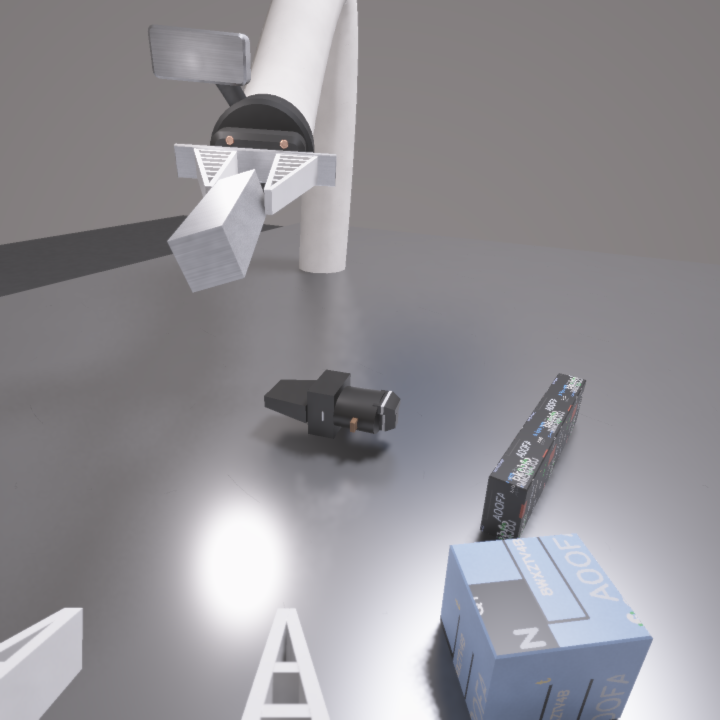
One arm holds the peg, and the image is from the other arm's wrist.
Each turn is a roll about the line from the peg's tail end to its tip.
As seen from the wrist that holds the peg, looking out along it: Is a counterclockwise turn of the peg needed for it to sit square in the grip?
yes
